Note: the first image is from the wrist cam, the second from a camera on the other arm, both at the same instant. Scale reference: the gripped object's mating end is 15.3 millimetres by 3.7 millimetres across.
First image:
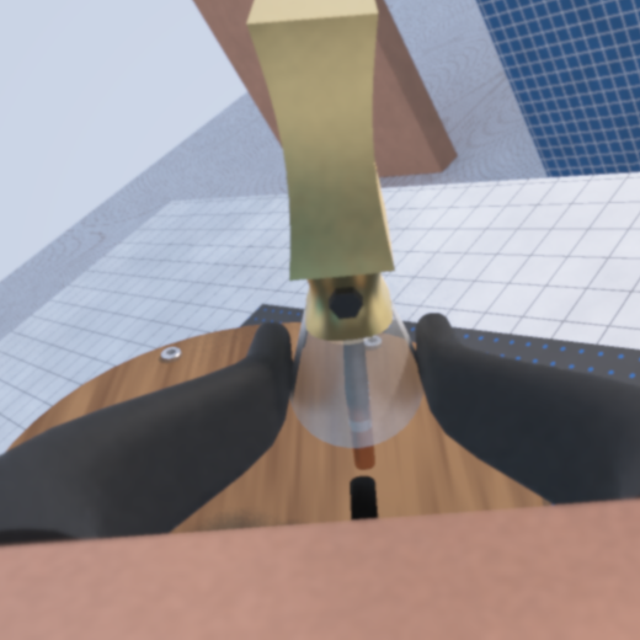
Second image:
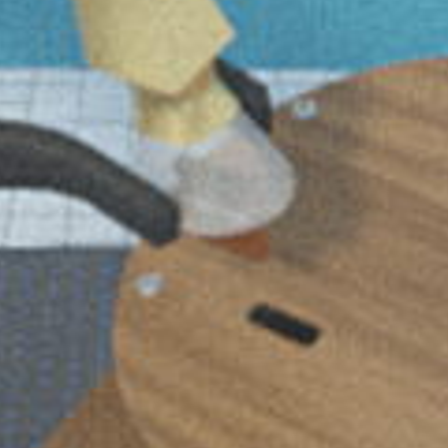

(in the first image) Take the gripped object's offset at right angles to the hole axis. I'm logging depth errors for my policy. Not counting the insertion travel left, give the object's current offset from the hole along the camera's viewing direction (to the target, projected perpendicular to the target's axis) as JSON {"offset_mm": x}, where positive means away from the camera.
{"offset_mm": -3.7}
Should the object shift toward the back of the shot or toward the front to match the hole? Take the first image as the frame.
Toward the back
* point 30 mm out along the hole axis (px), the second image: (240, 212)
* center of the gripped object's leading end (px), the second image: (237, 246)
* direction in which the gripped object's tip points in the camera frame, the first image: [0.06, 0.82, 0.57]
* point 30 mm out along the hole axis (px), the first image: (356, 384)
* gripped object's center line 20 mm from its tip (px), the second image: (202, 157)
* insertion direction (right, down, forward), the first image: [0.02, 0.85, 0.52]
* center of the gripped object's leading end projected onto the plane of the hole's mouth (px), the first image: (367, 520)
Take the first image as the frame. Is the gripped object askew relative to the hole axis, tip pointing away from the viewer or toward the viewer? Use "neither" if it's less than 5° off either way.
neither
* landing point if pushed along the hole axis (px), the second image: (267, 320)
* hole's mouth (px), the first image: (363, 506)
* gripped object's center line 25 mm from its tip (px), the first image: (350, 327)
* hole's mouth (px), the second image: (283, 324)
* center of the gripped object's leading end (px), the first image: (363, 439)
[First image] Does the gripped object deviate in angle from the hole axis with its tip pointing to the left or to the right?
right
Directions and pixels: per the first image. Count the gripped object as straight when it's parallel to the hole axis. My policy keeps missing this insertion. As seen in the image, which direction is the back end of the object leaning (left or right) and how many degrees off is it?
Left, 2 degrees
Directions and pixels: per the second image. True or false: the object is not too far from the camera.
False
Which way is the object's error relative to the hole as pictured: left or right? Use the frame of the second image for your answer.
Left
